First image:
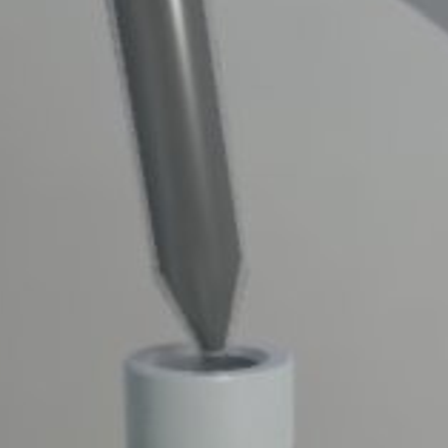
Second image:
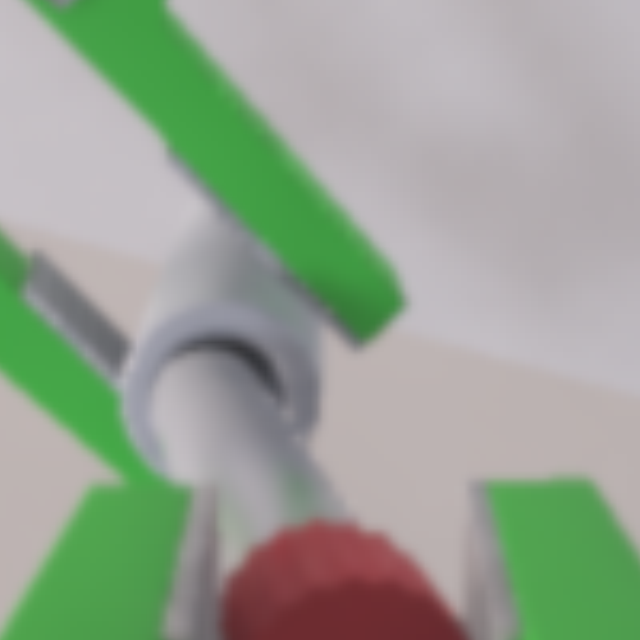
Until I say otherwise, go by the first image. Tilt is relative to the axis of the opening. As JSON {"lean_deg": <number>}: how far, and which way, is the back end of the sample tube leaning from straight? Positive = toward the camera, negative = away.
{"lean_deg": -2}
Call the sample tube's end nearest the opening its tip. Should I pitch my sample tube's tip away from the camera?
Yes.
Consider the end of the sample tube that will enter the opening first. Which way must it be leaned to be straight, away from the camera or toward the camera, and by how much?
Away from the camera, 2°
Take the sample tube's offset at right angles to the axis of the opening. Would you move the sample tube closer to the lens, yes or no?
No
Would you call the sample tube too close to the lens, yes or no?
Yes
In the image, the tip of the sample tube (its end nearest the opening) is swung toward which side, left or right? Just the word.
right
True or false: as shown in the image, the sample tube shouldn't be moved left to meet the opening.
False
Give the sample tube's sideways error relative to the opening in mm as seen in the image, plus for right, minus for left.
+1 mm
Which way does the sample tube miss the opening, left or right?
right
